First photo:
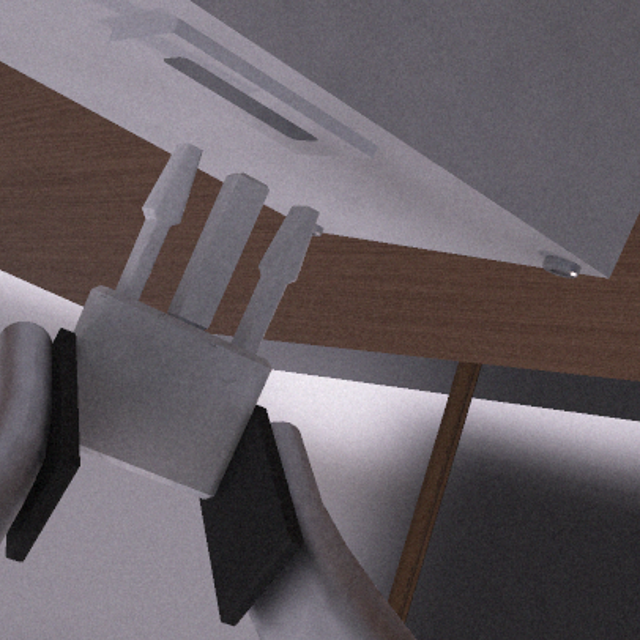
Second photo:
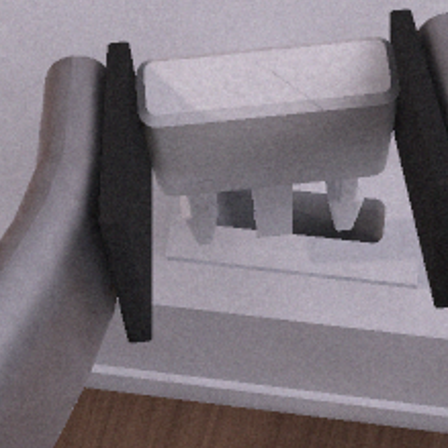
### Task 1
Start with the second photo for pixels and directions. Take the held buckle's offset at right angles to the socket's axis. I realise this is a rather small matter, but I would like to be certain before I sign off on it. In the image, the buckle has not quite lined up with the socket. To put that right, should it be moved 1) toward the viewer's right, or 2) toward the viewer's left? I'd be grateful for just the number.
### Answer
1
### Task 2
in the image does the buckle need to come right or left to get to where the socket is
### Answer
right
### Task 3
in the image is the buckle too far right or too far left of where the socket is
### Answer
too far left
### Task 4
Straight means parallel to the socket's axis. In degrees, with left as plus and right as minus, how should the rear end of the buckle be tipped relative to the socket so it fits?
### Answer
+2°
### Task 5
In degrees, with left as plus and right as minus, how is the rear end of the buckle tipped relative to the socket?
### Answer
-2°
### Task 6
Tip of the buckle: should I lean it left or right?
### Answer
Right.
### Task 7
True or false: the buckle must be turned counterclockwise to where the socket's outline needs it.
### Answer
False
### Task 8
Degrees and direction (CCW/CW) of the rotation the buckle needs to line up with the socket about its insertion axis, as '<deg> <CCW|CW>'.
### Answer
14 CW
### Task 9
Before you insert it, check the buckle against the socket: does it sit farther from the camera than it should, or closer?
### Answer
Closer
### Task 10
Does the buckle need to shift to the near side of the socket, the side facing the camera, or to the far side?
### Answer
far
